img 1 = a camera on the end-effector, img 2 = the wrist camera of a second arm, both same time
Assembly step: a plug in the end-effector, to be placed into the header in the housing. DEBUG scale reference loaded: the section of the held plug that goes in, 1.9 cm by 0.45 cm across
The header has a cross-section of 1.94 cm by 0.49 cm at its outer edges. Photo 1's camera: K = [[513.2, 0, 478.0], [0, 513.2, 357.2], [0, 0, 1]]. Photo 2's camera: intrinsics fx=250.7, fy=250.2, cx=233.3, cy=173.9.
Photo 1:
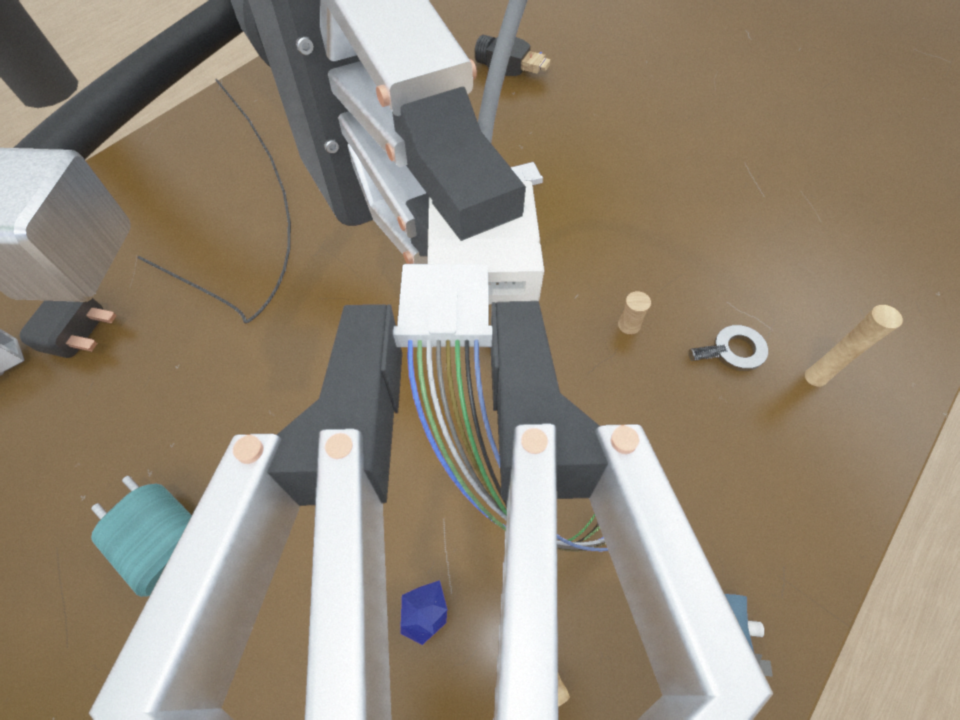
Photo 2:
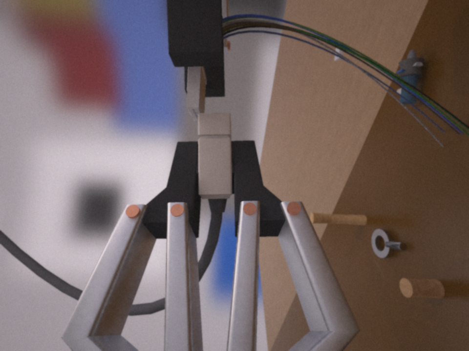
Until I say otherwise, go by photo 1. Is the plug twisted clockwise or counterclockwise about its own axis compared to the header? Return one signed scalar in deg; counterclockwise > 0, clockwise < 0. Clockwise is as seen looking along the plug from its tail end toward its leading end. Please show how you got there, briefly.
Across its leading end, its midline runs from [404, 270] to [487, 269]
Matched to the header, that would run from [404, 269] to [487, 270]
So it's rolled about 1° counterclockwise
So: 1

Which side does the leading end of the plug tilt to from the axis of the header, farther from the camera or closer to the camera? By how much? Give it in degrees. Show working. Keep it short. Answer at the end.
If it were straight, the plug would be seen about 48° from end-on
It's seen about 51° from end-on
Its tail end leans 51 - 48 = 3° farther from the camera, so its leading end points closer to the camera
So: 3° closer

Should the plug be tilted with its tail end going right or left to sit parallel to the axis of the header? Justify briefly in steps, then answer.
Leading end at [446, 269]
10 mm back along its center line: [444, 305]
If it were straight, that would be at [446, 304]
The difference has a component of 1.6 px left
At about 4.55 px/mm, that's 1.6 / 4.55 = 0.4 mm
Its tail end leans asin(0.4 / 10) = 2° that way, so its leading end points right
So: right

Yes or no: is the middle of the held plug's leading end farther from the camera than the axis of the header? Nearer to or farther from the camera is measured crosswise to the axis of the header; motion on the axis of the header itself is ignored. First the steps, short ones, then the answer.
Photo 1: leading end at [446, 269], header at [485, 288]
Photo 2: leading end at [196, 115], header at [216, 122]
Let g be the gap along the axis, d the offset away from photo 1's camera, and s the offset to the right in photo 1
s ≈ -9.2 mm
In photo 1 it looks -4.8 mm out along the axis: 0.76 g + 0.65 d + 0.03 s = -4.8
In photo 2 it looks -8.2 mm across the axis (right is positive): 1.0 d + 0.06 s = -8.2
Solving: g = 0.6 mm, d = -7.6 mm
So: no

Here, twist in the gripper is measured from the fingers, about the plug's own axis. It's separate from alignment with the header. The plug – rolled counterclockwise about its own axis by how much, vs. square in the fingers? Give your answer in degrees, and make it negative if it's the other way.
0
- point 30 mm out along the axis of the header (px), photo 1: [491, 397]
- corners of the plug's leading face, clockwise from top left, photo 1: [403, 263], [487, 263], [487, 275], [406, 276]
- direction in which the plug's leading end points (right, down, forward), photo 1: [0.00, -0.87, 0.49]
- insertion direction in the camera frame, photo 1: [-0.04, -0.84, 0.54]
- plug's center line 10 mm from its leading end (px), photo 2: [197, 90]
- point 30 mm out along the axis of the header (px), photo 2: [215, 57]
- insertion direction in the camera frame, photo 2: [0.02, 1.00, -0.07]
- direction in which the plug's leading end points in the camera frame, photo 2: [-0.04, 1.00, -0.04]
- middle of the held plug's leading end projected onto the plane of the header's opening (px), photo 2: [196, 116]
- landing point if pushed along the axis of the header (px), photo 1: [446, 268]

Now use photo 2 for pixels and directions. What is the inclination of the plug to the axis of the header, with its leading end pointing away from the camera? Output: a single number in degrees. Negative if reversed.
2

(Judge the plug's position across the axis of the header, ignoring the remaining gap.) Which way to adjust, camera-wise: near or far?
Far.

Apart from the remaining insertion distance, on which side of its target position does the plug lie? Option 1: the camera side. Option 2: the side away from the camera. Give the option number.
1
